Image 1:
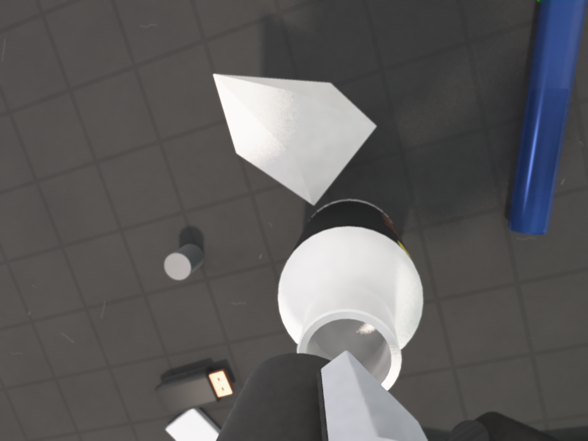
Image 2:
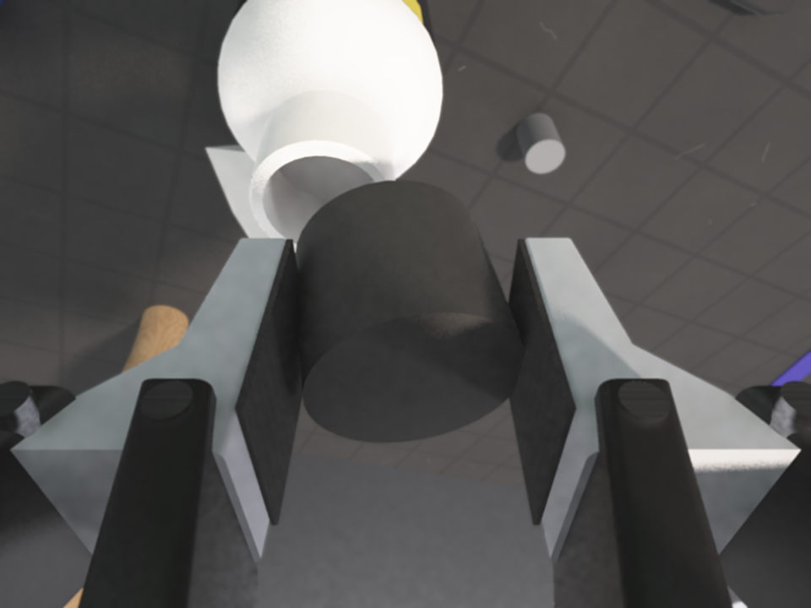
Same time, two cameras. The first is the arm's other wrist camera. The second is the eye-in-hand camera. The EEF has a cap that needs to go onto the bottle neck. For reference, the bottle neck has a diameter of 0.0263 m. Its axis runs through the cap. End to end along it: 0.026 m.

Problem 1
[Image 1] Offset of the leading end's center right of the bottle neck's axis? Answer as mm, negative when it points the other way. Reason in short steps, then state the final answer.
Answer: Leading end at (306, 411), bottle neck at (348, 358)
Gap along the axis ≈ 12.2 mm
Pushed straight on, it lands at (312, 379)
Its miss has a component of 34.0 px left
Scale that way ≈ 3.94 px/mm
Offset = 34.0 / 3.94 = 8.6 mm
So: -8.6
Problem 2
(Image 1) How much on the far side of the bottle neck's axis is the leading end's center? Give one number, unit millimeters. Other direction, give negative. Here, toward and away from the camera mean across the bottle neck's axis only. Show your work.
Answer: Image 1: leading end at (306, 411), bottle neck at (348, 358)
Image 2: leading end at (388, 255), bottle neck at (323, 206)
Let g be the gap along the axis, d the offset away from image 1's camera, and s the offset to the right in image 1
s ≈ -8.6 mm
In image 1 it looks 11.9 mm out along the axis: 0.51 g + 0.86 d + 0.07 s = 11.9
In image 2 it looks 6.9 mm out along the axis: 0.63 g - 0.63 d - 0.45 s = 6.9
Solving: g = 12.1 mm, d = 7.3 mm
So: 7.3
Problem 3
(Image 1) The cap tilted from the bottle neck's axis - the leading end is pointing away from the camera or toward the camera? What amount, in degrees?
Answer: toward, 5°
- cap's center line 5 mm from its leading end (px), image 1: (302, 427)
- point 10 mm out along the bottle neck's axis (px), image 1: (347, 381)
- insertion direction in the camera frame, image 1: [0.14, -0.20, 0.97]
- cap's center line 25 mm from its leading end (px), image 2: (415, 380)
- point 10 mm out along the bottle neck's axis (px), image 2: (320, 244)
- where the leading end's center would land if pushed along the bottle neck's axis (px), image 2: (386, 209)
